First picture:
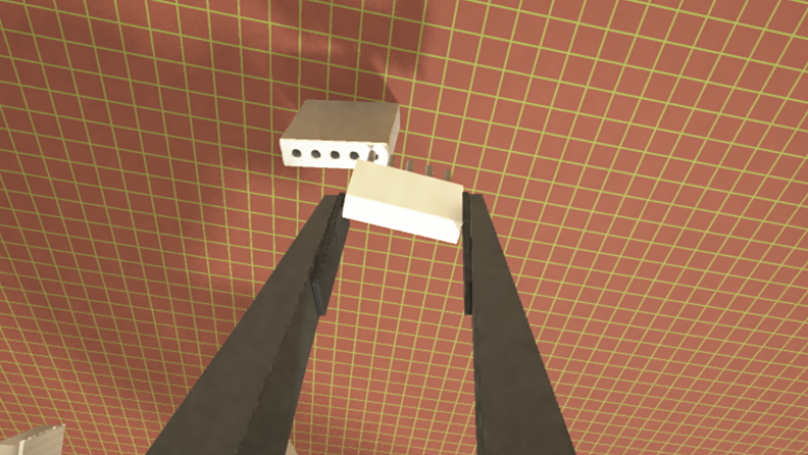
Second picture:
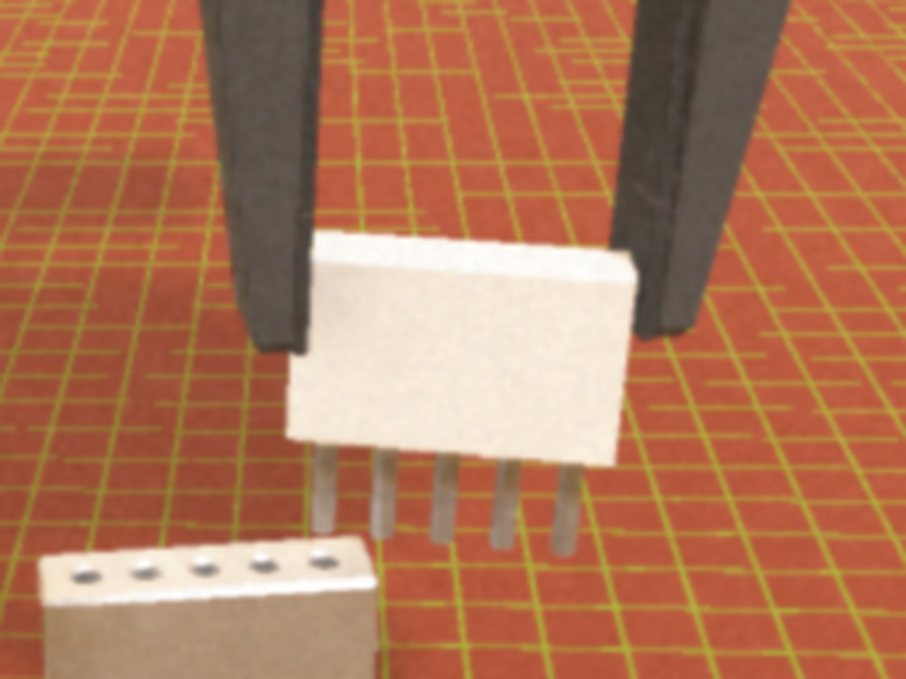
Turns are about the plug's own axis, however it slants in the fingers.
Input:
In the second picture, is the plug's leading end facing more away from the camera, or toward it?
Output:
Away
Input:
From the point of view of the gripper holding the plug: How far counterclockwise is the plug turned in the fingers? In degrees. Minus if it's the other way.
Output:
-17.0
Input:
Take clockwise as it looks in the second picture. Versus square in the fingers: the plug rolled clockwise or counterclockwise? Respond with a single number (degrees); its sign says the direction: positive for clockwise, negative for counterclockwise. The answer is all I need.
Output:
+17.0
